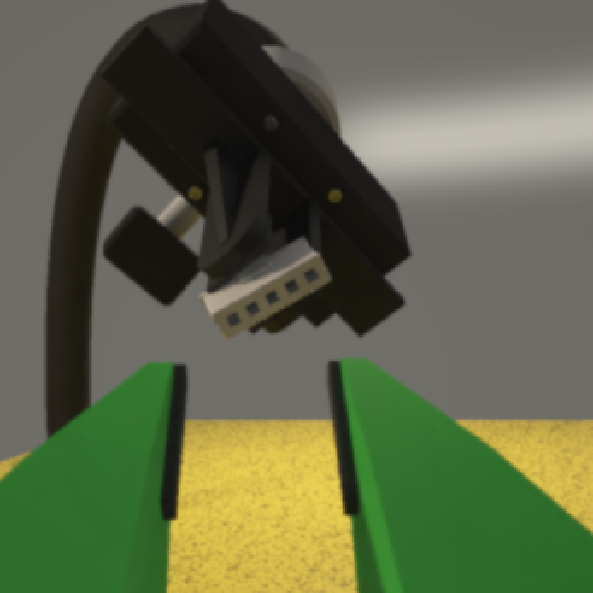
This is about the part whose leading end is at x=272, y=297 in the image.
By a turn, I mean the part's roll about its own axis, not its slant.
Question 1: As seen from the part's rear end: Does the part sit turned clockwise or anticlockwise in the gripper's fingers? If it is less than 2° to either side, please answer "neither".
anticlockwise

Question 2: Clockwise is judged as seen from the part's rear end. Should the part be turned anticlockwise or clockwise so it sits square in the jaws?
clockwise
